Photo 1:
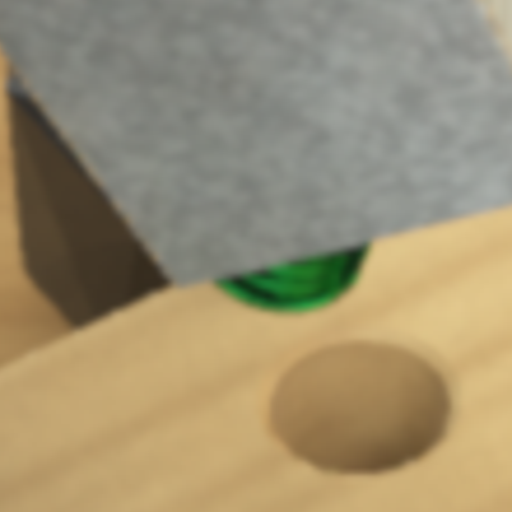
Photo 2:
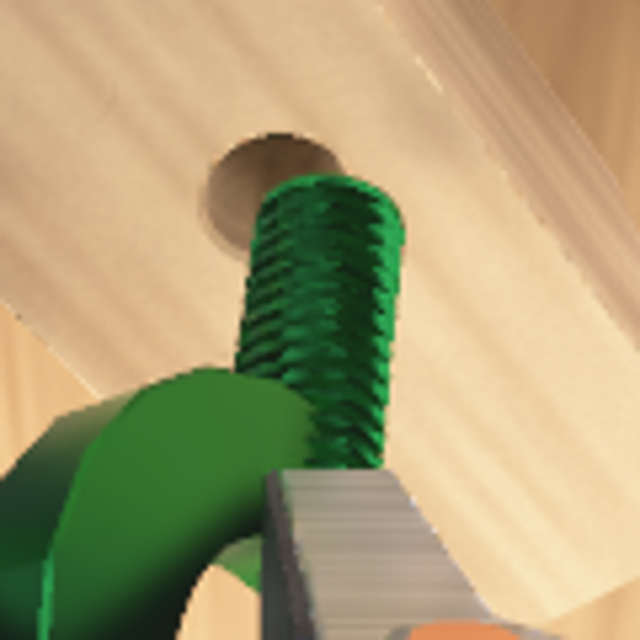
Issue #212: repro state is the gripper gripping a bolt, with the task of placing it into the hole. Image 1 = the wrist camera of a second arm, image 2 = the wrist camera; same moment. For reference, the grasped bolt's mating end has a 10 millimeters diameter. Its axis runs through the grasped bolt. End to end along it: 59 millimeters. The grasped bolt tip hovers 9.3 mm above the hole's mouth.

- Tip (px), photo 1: [275, 241]
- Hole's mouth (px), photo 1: [359, 399]
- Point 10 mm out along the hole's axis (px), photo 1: [352, 270]
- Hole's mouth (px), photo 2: [277, 201]
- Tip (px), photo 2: [330, 220]
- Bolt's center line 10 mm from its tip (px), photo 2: [315, 341]
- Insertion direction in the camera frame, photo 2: [0.00, -0.62, 0.78]
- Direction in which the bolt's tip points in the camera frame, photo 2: [0.16, -0.81, 0.57]
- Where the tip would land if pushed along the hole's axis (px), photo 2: [319, 146]
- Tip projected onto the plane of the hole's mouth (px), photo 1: [285, 361]
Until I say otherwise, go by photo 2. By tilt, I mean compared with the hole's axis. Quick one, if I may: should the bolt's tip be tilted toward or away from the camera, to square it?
Away
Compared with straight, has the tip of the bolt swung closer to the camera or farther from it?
closer
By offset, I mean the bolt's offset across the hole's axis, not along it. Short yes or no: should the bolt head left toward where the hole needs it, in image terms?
Yes
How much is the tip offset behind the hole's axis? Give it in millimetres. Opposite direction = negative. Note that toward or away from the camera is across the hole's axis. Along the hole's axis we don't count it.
-4
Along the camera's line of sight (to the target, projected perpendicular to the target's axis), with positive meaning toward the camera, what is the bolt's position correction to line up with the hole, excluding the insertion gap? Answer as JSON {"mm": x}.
{"mm": -4}
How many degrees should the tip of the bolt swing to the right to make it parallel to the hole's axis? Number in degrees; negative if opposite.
-12
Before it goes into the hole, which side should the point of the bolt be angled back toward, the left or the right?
It should be angled back toward the left.
